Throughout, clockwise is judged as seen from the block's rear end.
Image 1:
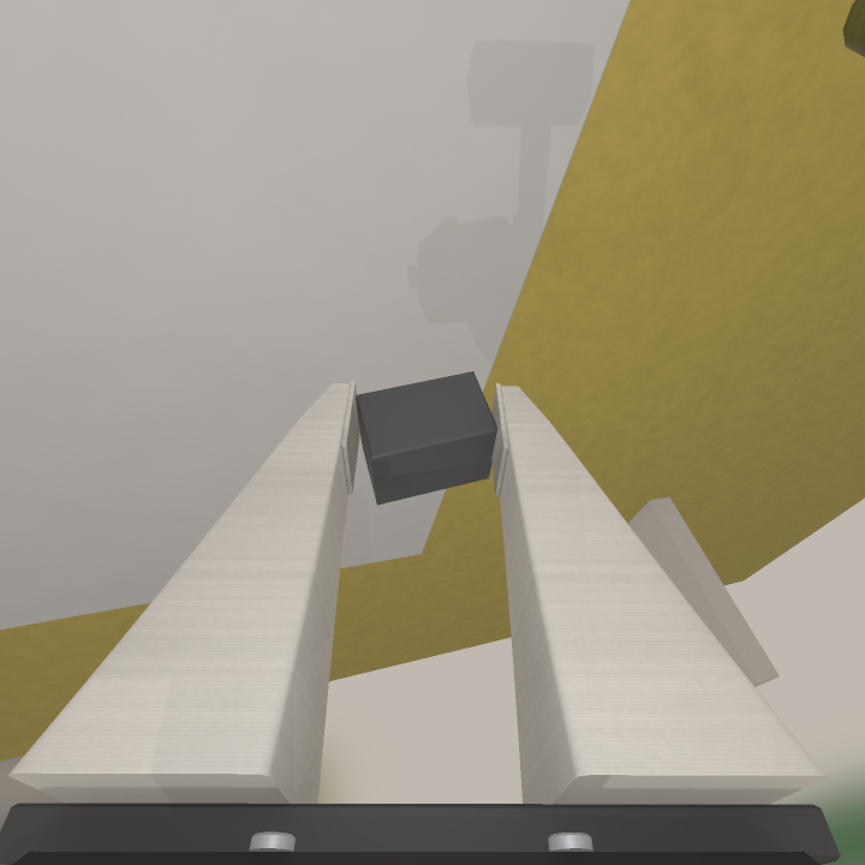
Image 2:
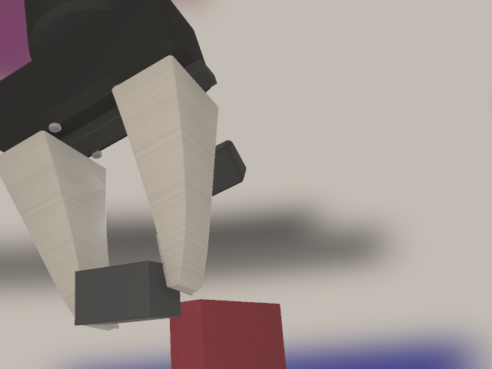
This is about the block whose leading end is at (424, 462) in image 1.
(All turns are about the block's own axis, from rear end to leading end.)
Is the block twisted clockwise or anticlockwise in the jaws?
Anticlockwise
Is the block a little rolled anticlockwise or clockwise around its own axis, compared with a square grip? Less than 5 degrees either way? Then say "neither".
Anticlockwise
